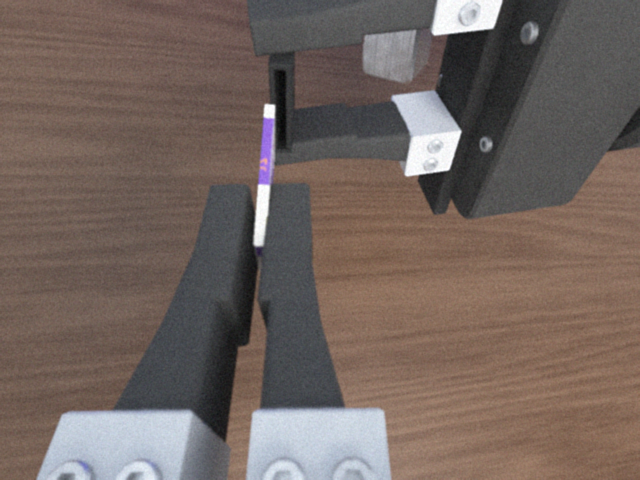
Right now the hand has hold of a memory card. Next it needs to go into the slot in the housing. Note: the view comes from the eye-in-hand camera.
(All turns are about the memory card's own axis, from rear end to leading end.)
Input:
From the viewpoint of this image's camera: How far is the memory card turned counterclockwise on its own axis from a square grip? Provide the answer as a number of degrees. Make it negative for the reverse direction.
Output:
-8

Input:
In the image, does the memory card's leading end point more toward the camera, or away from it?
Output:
Away
